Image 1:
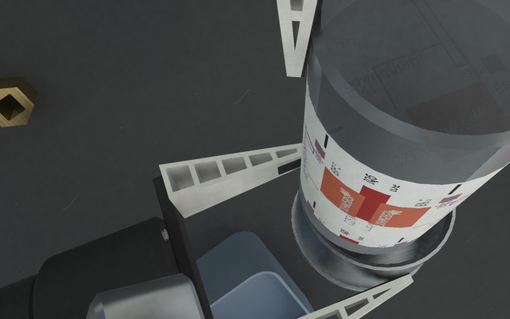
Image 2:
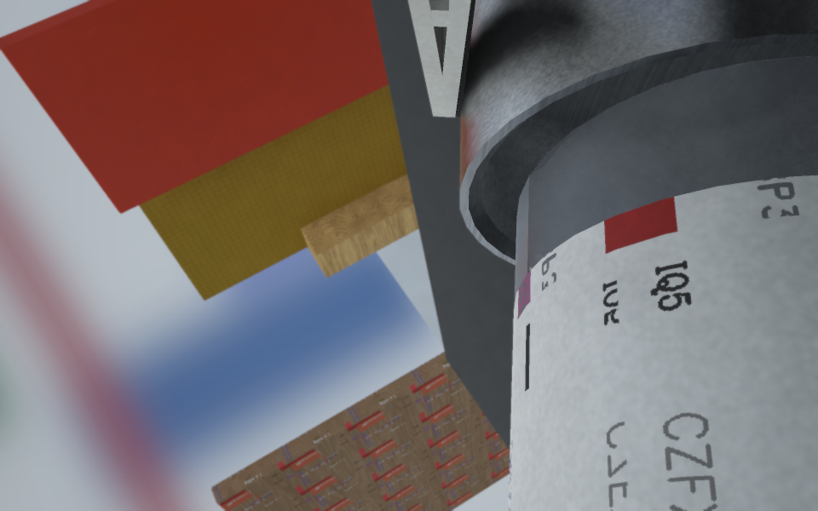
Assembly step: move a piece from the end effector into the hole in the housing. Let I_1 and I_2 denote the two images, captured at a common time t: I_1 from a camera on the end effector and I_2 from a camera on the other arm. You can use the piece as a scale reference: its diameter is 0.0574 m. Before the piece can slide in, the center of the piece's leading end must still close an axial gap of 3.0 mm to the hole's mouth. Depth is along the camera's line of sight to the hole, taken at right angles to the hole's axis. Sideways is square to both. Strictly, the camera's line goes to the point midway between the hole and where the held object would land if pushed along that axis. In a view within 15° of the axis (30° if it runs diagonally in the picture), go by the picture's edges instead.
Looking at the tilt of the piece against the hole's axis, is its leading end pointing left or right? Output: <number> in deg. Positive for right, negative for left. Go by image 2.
0.7
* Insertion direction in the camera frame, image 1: [0.00, 0.47, 0.89]
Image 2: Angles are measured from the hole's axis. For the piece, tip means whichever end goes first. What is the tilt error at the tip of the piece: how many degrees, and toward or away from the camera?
6.1° away from the camera
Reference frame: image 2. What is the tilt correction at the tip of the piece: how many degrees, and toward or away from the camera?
6.1° toward the camera
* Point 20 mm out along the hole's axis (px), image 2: [719, 338]
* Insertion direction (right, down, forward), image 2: [0.04, -0.91, 0.41]
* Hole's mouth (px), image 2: [699, 200]
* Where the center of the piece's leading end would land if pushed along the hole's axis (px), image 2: [733, 185]
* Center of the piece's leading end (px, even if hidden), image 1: [366, 187]
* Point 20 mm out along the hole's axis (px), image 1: [389, 173]
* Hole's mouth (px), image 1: [377, 193]
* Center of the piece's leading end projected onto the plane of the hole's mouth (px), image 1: [365, 190]
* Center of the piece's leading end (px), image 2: [736, 205]
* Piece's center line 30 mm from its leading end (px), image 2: [771, 430]
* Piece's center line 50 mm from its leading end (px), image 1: [391, 137]
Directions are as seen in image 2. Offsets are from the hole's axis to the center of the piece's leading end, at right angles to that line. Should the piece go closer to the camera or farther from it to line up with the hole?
Farther
